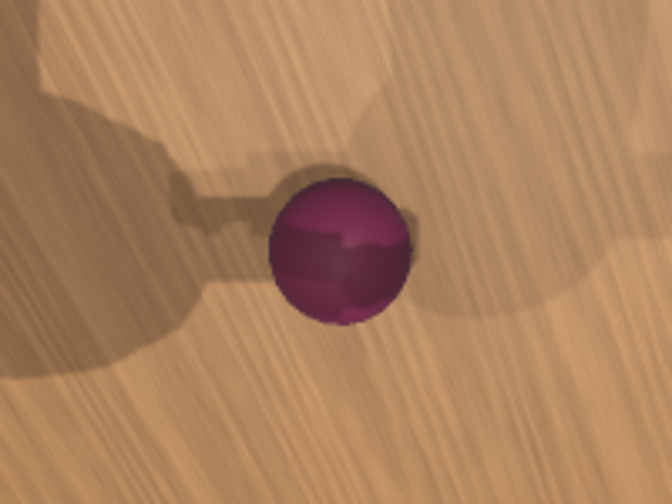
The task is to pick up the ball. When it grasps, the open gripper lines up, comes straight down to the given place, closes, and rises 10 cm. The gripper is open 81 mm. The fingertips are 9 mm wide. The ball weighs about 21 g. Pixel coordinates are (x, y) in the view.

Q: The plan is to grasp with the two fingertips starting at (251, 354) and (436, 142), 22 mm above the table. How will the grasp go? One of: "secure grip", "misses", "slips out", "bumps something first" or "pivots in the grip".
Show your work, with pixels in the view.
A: Way in: clear.
The fingers overlap it by 18 mm from their tips.
Width at the pads: 39 mm
Once gripped, the pads press on it about 10° from head-on.
Weight: about 21 g
Center of mass: (340, 252), 1 mm horizontally from the middle of where it's gripped
The pads can hold that.
Answer: secure grip
